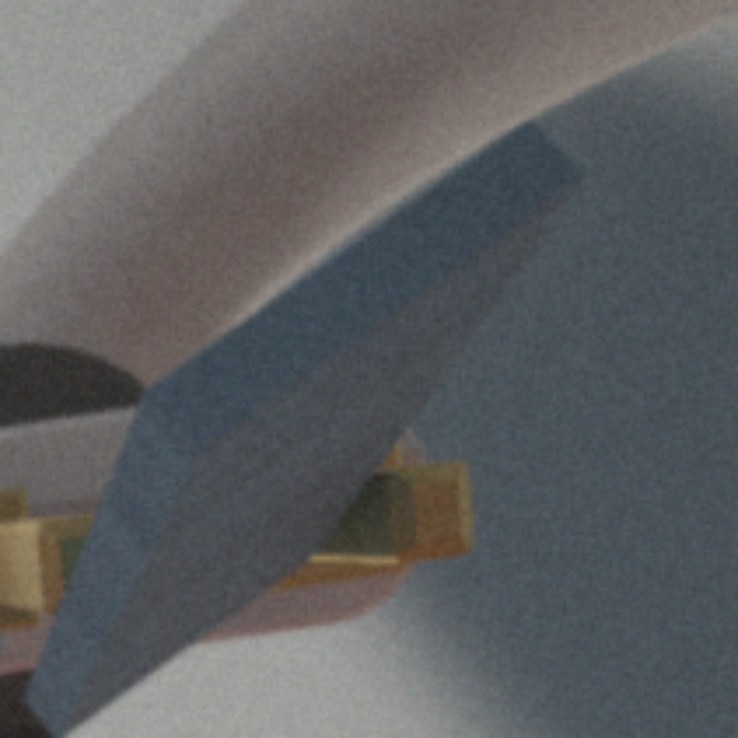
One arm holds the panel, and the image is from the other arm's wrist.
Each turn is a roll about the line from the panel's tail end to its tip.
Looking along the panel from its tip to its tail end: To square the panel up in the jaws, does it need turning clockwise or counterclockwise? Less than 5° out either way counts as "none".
Clockwise
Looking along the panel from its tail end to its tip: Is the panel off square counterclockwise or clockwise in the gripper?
Clockwise
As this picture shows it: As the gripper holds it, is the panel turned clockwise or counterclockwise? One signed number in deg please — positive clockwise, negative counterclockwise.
-28
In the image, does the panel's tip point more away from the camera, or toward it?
Toward
